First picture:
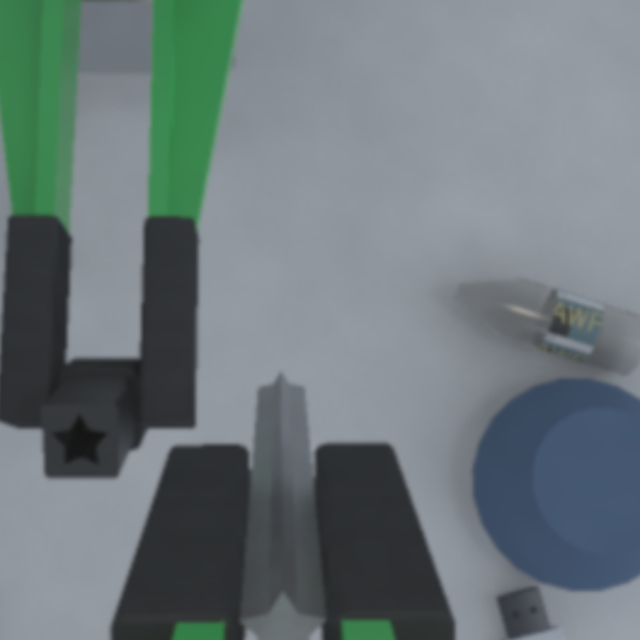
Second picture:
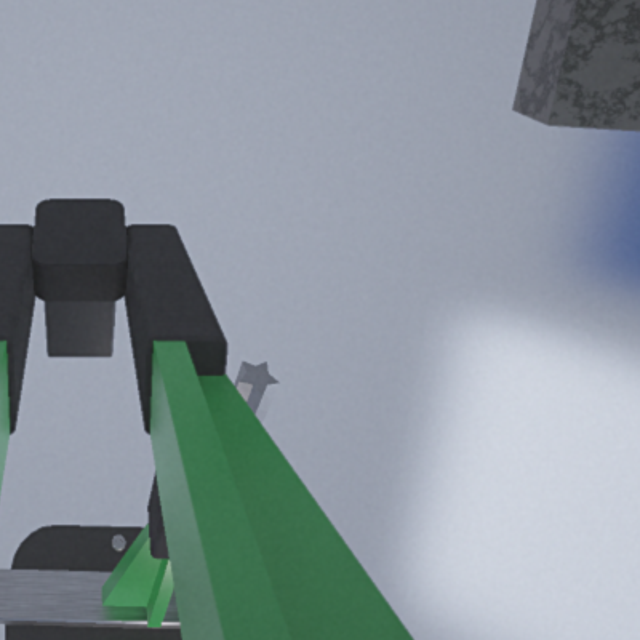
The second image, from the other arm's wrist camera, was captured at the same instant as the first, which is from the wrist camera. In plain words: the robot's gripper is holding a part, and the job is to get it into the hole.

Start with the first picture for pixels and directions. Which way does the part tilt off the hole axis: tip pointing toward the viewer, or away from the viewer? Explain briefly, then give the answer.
If it were straight, the part would be seen about 16° from end-on
It's seen about 17° from end-on
Its tail end leans 17 - 16 = 1° away from the viewer, so its tip points toward the viewer
=> toward
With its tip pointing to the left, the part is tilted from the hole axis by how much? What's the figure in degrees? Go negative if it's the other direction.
0
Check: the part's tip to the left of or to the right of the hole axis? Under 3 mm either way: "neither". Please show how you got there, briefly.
Tip at [281, 393], hole at [80, 442]
Gap along the axis ≈ 2.1 mm
Pushed straight in, it lands at [281, 390]
Its miss has a component of 176.5 px to the right
Scale that way ≈ 6.14 px/mm
Offset = 176.5 / 6.14 = 28.7 mm
=> right
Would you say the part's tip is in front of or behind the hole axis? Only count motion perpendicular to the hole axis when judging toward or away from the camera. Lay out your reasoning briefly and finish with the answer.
The first picture: tip at [281, 393], hole at [80, 442]
The second picture: tip at [258, 376], hole at [79, 329]
Let g be the gap along the axis, d the offset away from the first picture's camera, and s the offset to the right in the first picture
s ≈ 28.7 mm
In the first picture it looks -22.4 mm out along the axis: 0.37 g + 0.9 d - 0.24 s = -22.4
In the second picture it looks 8.4 mm out along the axis: 0.59 g - 0.77 d - 0.24 s = 8.4
Solving: g = 2.2 mm, d = -18.2 mm
=> in front
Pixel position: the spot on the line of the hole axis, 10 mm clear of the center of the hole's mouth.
[67, 463]
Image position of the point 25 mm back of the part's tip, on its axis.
[281, 448]
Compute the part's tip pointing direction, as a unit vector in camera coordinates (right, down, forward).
[-0.02, -0.25, 0.97]
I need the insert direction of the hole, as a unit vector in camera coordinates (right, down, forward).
[-0.03, -0.23, 0.97]
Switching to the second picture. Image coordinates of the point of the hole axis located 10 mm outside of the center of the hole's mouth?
[79, 359]
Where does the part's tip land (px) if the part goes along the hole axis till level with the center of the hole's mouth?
[260, 369]
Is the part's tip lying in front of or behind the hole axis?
in front
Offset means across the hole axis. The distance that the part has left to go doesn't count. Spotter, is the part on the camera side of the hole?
Yes
